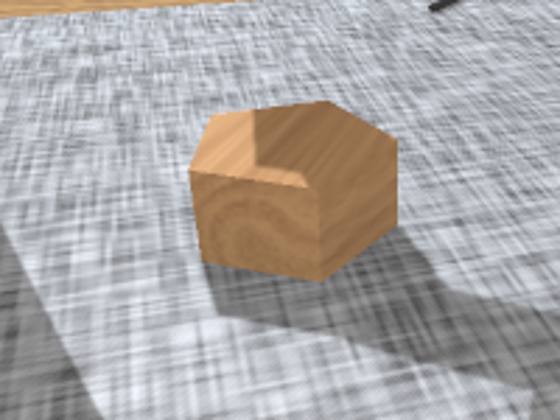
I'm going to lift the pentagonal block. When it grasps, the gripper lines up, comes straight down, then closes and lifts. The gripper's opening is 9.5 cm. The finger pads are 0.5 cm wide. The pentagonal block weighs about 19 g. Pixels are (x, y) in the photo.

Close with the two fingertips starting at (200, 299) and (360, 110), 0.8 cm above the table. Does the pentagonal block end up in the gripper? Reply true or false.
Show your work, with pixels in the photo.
Way in: clear.
The fingers overlap it by 1.5 cm from their tips.
Width at the pads: 4.3 cm
Once gripped, the pads press on it head-on.
Weight: about 19 g
Center of mass: (292, 184), 0.3 cm horizontally from the middle of where it's gripped
The pads can hold that.
Answer: true
